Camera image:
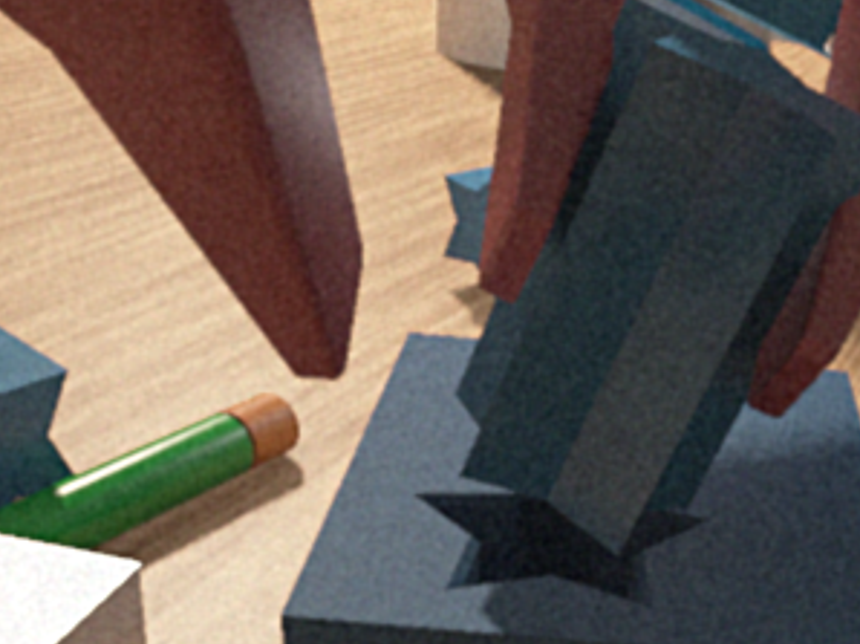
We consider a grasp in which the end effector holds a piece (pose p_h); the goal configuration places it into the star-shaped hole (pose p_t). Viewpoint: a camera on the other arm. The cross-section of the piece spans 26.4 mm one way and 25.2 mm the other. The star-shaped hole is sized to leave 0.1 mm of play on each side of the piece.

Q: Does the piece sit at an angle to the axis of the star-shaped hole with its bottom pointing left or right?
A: Left

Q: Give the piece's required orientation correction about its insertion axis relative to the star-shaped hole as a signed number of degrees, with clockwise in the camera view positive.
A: -8°

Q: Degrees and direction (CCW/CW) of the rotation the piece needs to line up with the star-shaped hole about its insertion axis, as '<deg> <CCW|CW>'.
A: 8 CCW

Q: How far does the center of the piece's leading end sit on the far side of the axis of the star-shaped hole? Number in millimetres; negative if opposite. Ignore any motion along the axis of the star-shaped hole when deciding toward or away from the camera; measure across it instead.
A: 3.9

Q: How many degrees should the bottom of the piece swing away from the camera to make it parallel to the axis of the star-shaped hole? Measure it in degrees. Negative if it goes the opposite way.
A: -1

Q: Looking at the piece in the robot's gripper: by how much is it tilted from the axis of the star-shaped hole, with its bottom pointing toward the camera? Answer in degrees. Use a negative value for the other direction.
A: -1

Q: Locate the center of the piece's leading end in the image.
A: (562, 468)

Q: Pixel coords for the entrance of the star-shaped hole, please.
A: (558, 529)

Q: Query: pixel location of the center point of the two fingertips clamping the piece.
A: (652, 327)

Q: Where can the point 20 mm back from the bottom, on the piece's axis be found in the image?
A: (647, 294)

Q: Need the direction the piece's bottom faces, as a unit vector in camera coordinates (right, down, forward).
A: [-0.42, 0.79, 0.45]

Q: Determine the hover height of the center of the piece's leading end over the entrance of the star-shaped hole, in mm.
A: 4.8

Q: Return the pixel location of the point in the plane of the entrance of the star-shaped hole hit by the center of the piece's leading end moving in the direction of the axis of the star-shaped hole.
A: (559, 511)

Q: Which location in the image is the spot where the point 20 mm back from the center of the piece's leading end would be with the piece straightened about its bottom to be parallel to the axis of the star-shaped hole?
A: (576, 275)
